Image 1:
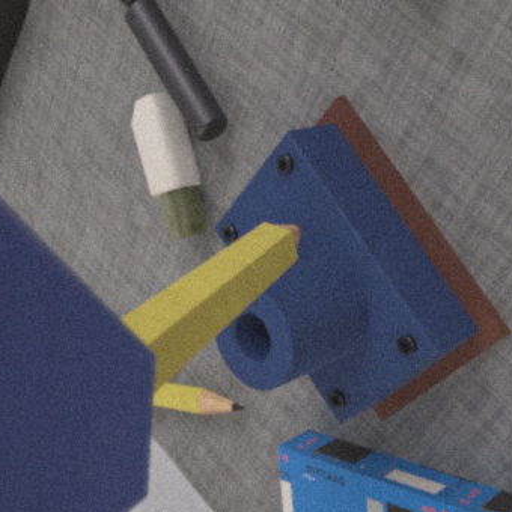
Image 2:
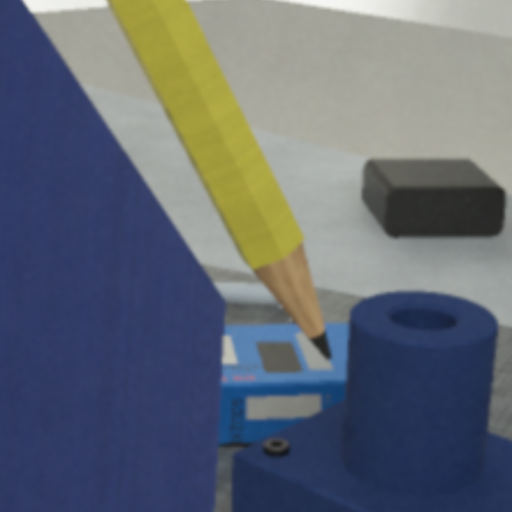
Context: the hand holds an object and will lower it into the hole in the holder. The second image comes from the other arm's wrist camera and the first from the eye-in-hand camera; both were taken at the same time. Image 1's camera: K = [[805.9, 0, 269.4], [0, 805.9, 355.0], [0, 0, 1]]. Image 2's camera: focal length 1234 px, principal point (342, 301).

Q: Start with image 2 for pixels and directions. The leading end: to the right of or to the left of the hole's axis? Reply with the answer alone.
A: Left
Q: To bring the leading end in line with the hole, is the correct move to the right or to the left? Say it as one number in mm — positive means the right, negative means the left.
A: 14.3
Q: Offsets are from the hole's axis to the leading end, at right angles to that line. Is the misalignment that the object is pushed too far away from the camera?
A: No
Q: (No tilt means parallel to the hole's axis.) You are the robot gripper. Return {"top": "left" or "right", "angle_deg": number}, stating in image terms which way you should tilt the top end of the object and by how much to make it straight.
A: {"top": "right", "angle_deg": 26}
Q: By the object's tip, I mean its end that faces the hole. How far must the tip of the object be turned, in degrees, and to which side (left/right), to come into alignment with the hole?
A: 26 degrees, left
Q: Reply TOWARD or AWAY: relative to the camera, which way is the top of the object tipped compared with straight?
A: TOWARD
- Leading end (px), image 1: (298, 227)
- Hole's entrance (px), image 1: (250, 338)
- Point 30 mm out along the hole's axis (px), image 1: (145, 380)
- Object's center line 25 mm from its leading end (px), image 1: (260, 258)
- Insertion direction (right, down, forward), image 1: [0.69, -0.29, 0.66]
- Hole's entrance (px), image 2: (424, 315)
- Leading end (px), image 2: (329, 358)
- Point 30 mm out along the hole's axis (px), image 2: (437, 142)
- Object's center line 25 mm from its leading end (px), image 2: (253, 211)
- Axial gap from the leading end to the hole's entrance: 4.9 mm
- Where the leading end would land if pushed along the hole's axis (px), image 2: (327, 388)
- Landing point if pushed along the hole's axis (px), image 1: (315, 223)
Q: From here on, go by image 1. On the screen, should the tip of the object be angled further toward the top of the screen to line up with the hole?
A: No
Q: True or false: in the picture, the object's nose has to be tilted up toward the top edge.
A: False
